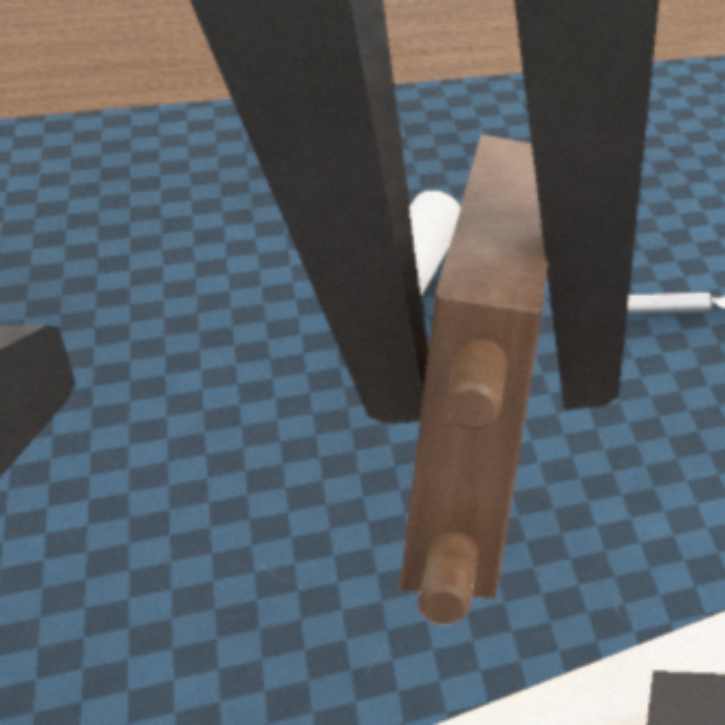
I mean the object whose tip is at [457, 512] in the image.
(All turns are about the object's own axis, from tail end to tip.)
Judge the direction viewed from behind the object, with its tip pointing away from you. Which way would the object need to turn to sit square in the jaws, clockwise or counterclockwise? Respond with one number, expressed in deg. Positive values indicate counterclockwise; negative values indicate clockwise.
-14

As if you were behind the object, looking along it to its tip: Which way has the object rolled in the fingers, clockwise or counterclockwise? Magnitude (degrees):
counterclockwise, 14°

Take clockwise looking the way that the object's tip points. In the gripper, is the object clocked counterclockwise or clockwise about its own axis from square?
counterclockwise

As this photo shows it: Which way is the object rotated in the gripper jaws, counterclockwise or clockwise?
clockwise
